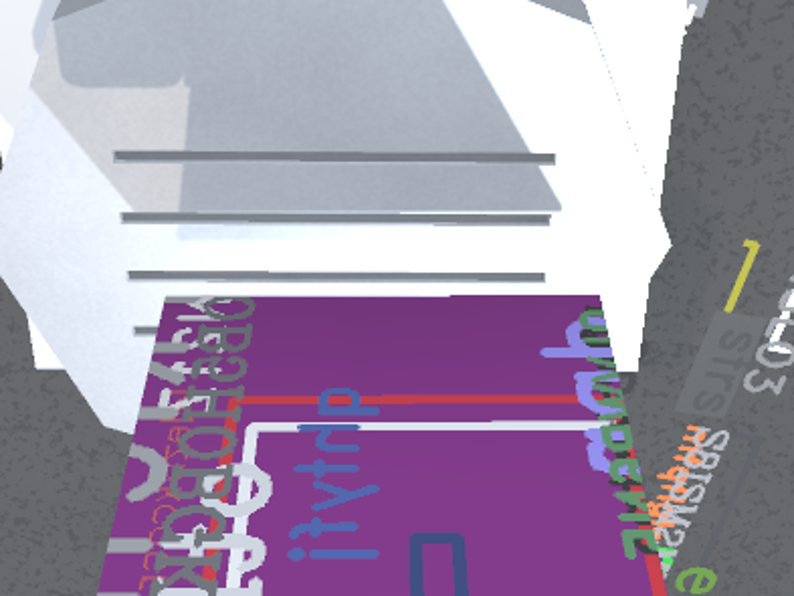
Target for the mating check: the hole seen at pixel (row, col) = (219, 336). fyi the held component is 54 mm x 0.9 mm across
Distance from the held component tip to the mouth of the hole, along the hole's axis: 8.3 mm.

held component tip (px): (383, 297)
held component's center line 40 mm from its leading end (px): (382, 551)
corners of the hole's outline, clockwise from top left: (129, 214), (540, 216), (540, 224), (130, 222)
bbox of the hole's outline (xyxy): [129, 214, 540, 224]
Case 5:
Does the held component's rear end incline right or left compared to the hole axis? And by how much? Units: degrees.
0 degrees
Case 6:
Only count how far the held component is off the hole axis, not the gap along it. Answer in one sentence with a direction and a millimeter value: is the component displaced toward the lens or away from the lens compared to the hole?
It is displaced 5.9 mm away from the lens.
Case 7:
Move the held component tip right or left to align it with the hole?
left
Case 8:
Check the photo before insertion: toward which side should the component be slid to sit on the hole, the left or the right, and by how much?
The left, 6.2 mm
